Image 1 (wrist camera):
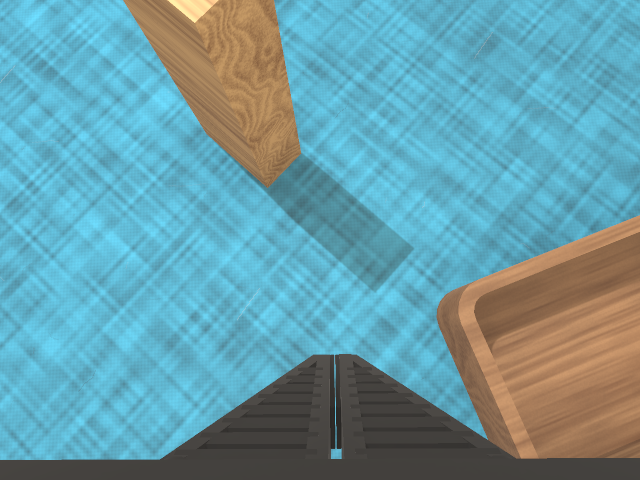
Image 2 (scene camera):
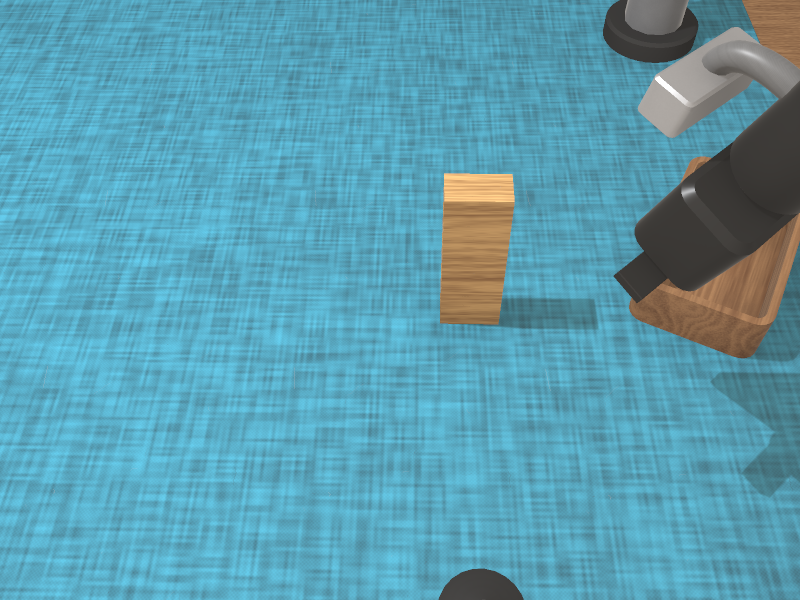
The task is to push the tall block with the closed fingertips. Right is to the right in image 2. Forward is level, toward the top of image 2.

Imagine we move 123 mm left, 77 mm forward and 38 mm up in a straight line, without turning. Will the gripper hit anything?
No.
